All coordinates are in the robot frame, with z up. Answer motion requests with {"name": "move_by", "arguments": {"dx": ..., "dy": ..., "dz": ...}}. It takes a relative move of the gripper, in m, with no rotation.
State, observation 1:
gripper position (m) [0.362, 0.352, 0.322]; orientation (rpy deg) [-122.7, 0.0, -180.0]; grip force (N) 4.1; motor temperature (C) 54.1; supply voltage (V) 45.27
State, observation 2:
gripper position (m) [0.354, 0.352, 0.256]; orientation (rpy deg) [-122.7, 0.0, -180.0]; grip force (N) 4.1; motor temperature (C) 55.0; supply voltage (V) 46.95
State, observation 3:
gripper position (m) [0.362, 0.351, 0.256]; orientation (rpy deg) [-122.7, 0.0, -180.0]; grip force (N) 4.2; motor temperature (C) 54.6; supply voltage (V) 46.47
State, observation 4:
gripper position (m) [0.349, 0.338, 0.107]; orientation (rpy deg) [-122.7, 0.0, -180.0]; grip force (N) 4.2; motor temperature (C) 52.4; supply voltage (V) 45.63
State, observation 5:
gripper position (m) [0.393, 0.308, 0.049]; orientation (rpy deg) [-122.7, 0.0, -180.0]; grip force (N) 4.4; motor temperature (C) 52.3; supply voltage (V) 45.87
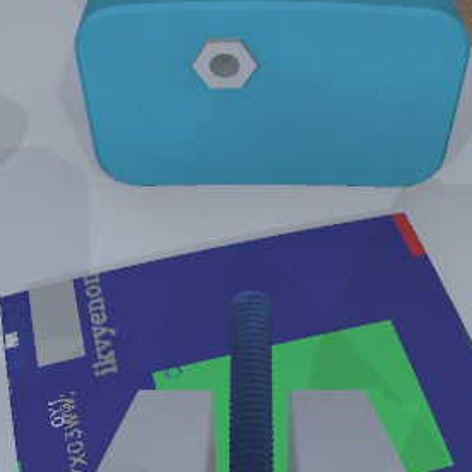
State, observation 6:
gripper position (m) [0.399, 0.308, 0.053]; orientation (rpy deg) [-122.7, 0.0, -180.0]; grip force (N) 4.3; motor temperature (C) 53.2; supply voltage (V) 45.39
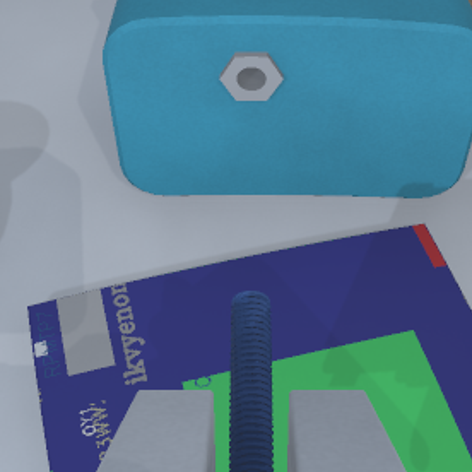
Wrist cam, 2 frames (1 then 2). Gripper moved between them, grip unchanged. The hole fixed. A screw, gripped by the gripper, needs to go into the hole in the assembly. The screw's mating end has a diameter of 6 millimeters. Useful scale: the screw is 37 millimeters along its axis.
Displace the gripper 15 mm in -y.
{"name": "move_by", "arguments": {"dx": 0.000, "dy": -0.015, "dz": 0.000}}
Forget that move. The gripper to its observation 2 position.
{"name": "move_by", "arguments": {"dx": -0.045, "dy": 0.044, "dz": 0.203}}
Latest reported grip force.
4.3 N
